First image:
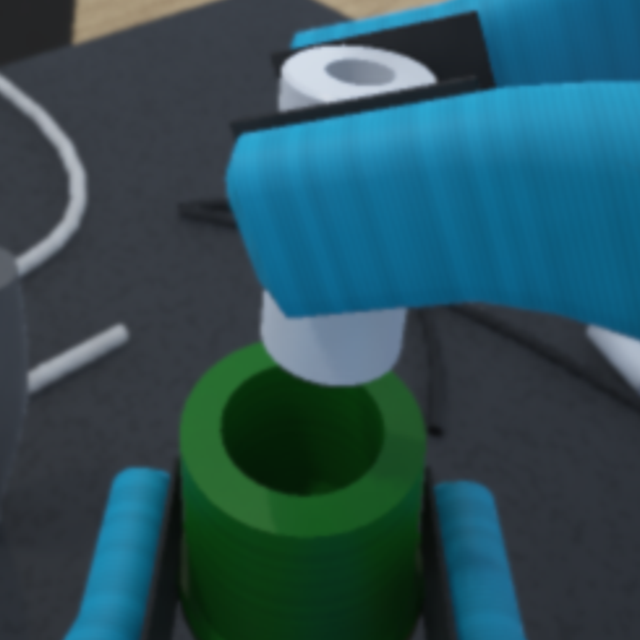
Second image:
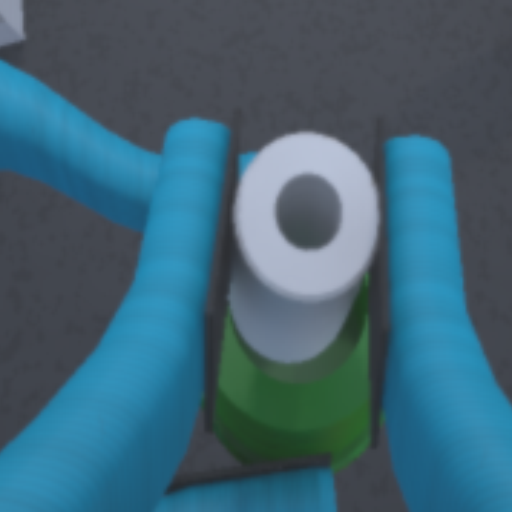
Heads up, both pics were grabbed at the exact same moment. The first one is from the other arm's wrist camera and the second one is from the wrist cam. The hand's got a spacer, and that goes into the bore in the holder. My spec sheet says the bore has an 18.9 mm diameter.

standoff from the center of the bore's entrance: 14.6 mm
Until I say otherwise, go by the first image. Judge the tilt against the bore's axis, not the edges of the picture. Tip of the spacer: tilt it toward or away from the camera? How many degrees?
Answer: Away, 3°
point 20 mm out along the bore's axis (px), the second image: [301, 242]
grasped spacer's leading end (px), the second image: [289, 286]
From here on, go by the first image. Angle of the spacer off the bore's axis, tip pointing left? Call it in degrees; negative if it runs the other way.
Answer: 4
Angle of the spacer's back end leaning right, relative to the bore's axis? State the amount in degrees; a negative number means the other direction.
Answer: 4
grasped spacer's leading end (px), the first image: [330, 334]
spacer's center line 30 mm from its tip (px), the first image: [360, 74]
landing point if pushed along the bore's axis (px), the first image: [327, 436]
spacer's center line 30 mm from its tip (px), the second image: [308, 211]
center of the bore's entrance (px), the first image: [302, 423]
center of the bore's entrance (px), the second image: [298, 294]
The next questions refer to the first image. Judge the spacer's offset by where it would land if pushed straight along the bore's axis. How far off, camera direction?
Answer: 1.6 mm too close to the camera.
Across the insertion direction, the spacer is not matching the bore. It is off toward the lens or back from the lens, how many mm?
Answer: Toward the lens, 1.6 mm.
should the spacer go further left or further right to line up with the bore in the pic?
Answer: further left
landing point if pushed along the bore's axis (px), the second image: [287, 322]
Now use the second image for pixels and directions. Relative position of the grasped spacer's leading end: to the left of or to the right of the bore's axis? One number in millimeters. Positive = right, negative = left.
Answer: -1.4
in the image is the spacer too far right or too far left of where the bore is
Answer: too far left
